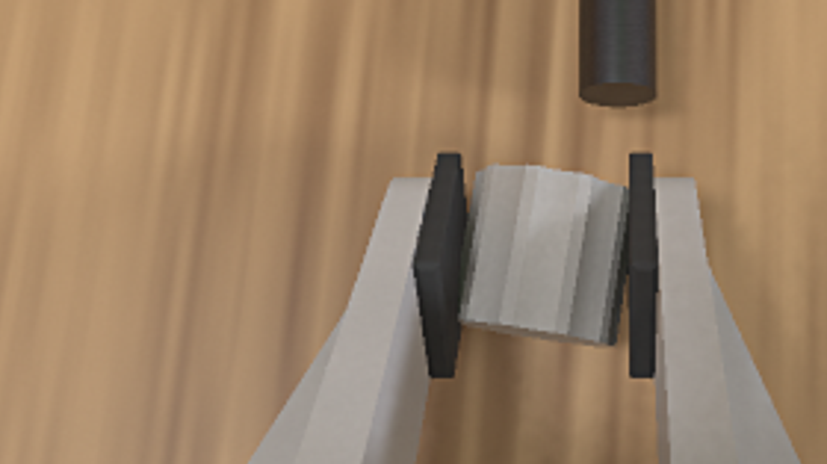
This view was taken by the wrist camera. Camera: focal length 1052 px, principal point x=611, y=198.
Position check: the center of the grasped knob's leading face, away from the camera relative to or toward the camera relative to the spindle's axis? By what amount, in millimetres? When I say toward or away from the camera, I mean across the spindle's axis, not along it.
0.0 mm
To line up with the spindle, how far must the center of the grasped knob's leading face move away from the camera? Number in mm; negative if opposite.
0.0
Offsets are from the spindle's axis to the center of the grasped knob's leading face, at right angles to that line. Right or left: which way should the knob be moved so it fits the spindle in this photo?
right
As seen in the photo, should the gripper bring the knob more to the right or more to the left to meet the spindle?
It should bring it more to the right.
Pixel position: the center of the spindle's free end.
x=618, y=95
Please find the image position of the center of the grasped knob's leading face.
x=557, y=185
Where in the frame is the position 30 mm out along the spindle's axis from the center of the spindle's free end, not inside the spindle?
x=618, y=388
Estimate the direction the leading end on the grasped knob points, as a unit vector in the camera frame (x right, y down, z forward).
[0.15, -0.97, 0.19]
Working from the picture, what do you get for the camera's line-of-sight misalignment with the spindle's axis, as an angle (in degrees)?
72 degrees
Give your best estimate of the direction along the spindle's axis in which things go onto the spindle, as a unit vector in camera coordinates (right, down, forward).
[0.00, -0.98, 0.22]
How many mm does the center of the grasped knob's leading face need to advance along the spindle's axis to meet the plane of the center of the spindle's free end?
9.7 mm
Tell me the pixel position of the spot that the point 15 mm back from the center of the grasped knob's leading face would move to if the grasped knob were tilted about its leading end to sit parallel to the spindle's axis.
x=556, y=333
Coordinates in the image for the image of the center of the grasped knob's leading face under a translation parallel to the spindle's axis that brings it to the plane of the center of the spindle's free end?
x=558, y=94
